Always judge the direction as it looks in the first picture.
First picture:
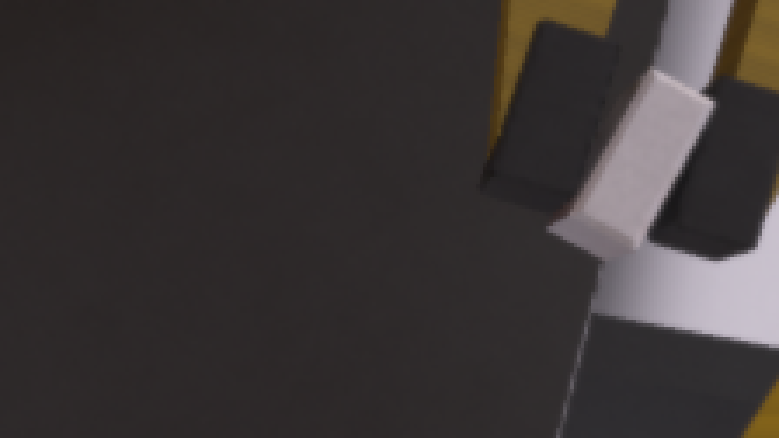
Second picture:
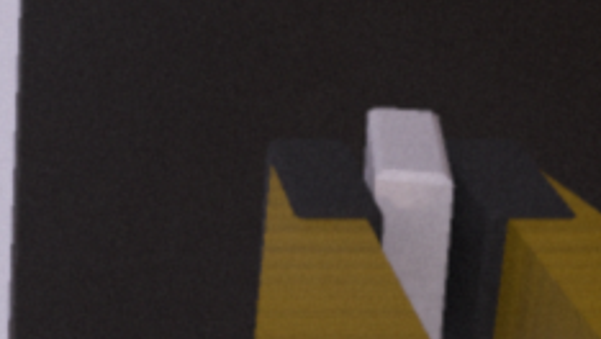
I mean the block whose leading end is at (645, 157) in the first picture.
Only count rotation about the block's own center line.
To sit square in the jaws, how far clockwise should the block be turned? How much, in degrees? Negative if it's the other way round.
-12
